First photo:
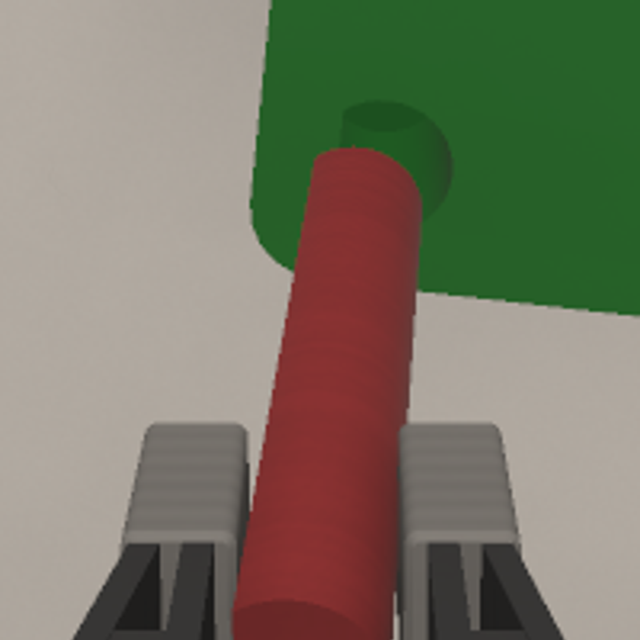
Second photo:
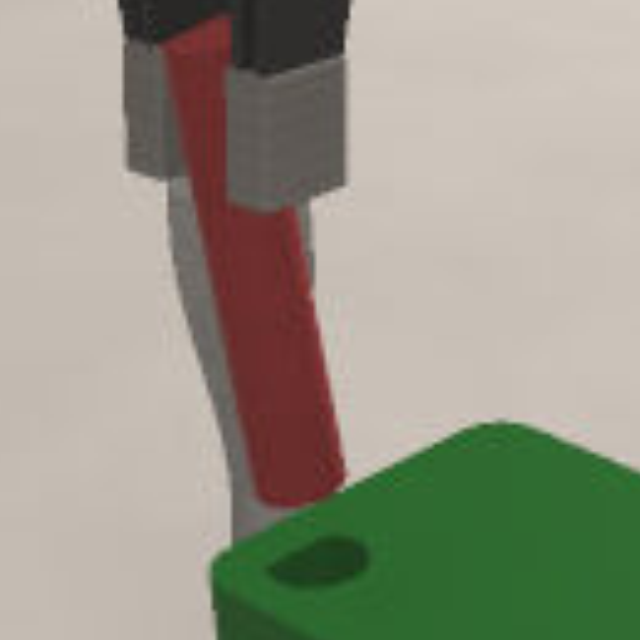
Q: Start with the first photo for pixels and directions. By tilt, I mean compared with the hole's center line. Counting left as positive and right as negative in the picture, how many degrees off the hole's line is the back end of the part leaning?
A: 1.9°
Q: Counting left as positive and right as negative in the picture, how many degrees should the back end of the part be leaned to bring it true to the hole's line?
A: -1.9°
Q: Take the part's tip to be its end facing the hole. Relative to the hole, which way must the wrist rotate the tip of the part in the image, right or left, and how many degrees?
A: Left, 1.9 degrees
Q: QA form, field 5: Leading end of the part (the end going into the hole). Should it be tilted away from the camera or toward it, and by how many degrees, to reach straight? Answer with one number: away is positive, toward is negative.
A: 4.9°
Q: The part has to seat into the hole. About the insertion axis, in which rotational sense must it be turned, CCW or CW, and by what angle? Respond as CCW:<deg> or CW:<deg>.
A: CW:6.3
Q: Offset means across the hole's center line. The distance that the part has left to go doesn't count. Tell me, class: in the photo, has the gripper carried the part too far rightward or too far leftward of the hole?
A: It has carried it too far leftward.
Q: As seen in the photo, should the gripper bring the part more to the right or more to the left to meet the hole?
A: It should bring it more to the right.
